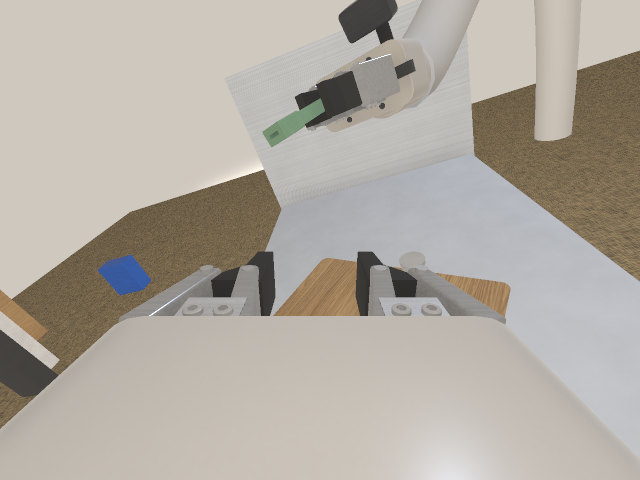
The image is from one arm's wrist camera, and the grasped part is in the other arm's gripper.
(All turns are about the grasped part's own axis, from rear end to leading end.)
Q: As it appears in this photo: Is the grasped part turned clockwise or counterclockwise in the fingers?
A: Counterclockwise

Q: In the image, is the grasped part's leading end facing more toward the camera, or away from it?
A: Toward
